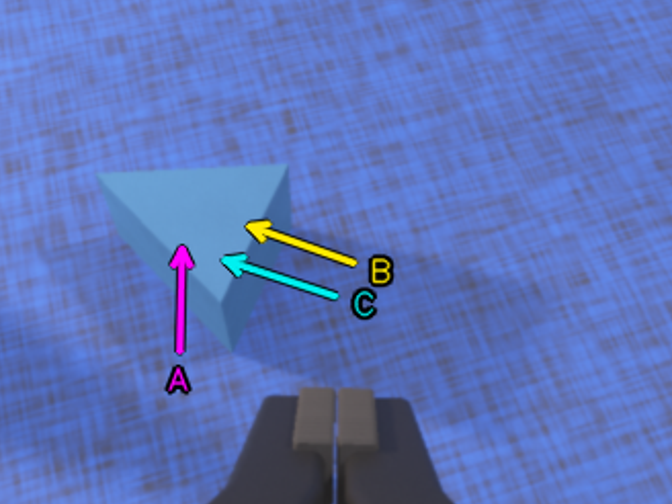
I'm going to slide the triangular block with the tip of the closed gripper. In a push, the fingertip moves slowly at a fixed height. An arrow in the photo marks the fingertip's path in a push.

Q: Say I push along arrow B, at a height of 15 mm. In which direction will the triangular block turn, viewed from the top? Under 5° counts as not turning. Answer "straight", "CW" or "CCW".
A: CCW
